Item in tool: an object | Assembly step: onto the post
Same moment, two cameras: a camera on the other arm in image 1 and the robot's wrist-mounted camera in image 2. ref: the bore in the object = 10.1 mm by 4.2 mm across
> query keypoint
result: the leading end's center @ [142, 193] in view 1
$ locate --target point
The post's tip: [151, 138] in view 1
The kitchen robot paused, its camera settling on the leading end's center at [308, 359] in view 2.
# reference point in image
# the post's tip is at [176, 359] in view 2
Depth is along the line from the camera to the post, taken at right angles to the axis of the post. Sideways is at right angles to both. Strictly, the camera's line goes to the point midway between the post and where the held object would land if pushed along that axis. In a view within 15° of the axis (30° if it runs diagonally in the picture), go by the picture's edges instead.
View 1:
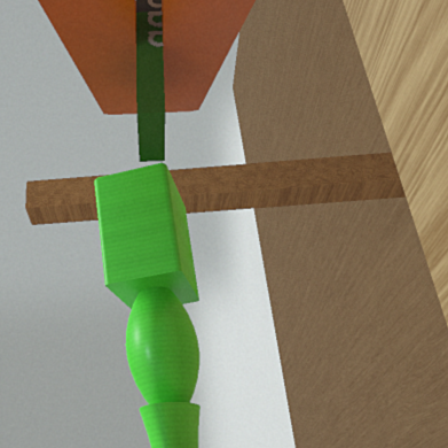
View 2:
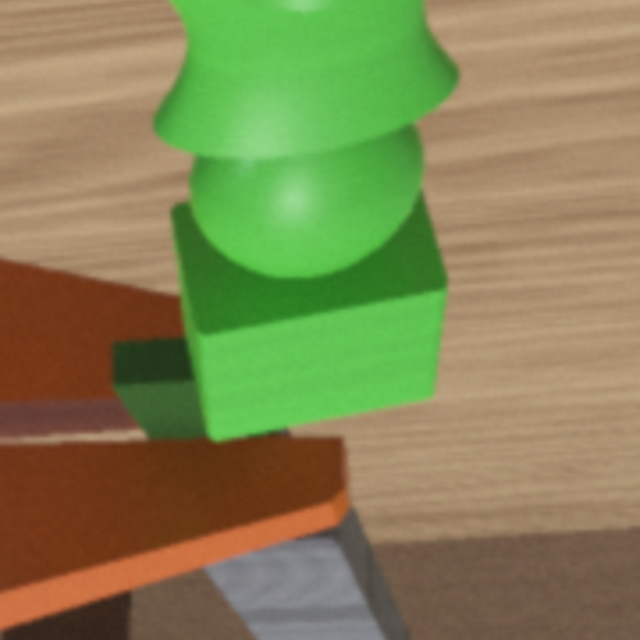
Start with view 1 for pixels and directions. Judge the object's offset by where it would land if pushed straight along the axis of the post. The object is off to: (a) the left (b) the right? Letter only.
a
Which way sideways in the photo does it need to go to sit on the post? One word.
right
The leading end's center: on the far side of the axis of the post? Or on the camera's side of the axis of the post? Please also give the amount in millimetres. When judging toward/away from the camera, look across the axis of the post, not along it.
far side, 9.6 mm
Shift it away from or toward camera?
Toward
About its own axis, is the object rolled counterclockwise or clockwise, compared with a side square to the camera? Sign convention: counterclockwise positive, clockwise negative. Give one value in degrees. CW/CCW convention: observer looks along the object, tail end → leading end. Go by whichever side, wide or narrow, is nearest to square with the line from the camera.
10
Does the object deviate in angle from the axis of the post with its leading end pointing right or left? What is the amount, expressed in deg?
left, 6°
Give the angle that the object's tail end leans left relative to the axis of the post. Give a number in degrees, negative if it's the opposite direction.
-6
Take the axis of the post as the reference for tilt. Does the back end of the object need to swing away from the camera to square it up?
No
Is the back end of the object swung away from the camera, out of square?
Yes
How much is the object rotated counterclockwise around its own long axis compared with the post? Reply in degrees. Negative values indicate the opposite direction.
12
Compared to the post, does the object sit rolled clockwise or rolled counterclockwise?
counterclockwise
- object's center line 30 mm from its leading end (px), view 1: [171, 411]
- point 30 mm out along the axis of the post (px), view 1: [156, 366]
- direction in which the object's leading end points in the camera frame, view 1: [-0.10, -0.95, 0.30]
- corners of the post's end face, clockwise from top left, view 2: [112, 341], [242, 332], [241, 377], [111, 386]
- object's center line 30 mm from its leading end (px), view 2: [306, 94]
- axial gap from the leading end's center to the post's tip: 1.7 mm
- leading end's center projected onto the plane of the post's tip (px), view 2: [312, 369]
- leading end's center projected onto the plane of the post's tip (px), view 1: [142, 183]
